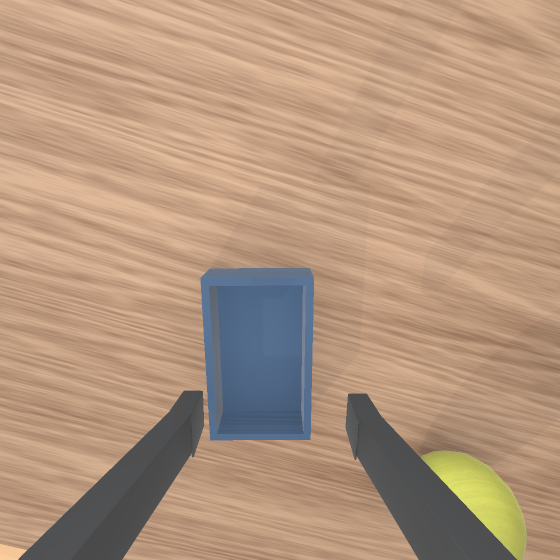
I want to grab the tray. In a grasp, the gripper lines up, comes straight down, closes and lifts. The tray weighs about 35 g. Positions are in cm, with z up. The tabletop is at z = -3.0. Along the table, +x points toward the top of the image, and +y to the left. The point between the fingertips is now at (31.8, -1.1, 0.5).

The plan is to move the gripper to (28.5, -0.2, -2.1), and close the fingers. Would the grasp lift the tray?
Yes

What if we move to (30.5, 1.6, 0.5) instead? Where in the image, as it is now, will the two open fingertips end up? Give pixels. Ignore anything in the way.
(152, 430) and (292, 433)

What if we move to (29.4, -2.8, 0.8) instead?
(237, 453) and (377, 455)

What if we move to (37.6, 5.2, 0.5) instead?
(60, 296) and (217, 299)

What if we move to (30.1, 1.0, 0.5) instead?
(164, 436) and (304, 438)
